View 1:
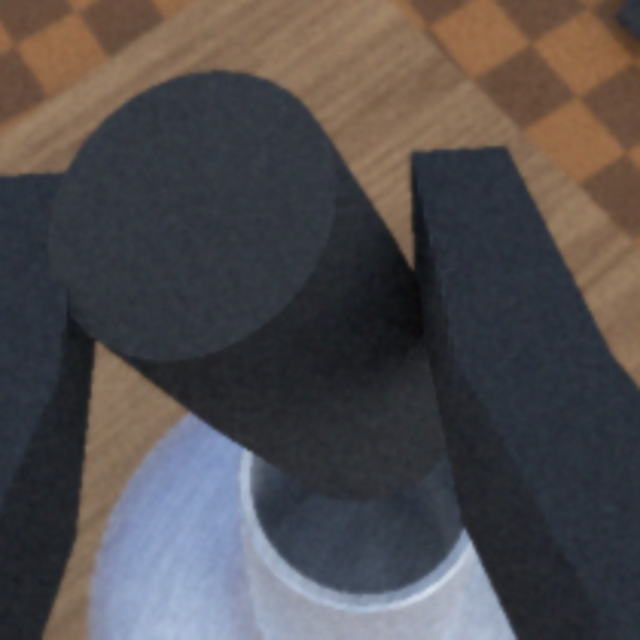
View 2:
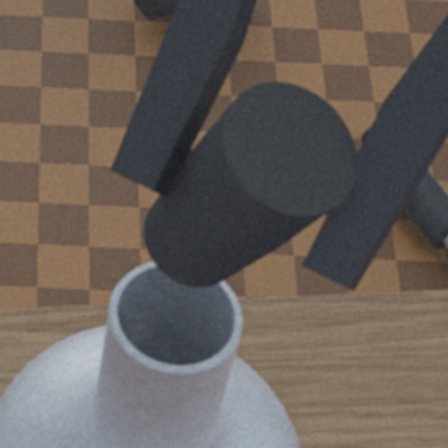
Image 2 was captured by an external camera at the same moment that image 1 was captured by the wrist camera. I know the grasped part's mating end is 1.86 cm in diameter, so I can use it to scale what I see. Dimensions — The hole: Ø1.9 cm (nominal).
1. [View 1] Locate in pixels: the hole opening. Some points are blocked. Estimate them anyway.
(360, 479)
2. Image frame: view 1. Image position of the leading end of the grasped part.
(364, 398)
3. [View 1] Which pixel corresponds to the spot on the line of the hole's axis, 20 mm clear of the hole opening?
(363, 401)
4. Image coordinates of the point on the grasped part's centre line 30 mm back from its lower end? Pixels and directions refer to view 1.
(213, 235)
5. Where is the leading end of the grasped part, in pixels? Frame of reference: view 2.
(191, 238)
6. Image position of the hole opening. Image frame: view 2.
(176, 314)
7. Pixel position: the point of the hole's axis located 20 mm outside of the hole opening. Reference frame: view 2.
(191, 243)
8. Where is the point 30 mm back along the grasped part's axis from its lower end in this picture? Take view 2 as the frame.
(277, 159)
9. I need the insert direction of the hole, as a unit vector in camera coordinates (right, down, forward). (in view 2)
[-0.03, 0.63, 0.78]
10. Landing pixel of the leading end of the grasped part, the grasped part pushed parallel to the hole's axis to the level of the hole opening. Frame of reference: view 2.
(176, 313)
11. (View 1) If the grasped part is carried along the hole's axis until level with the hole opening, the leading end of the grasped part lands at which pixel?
(360, 480)
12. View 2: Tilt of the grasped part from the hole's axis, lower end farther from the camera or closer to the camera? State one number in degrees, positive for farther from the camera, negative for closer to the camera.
9
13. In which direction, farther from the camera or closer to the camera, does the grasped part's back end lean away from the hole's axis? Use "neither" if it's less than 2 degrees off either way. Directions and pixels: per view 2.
closer
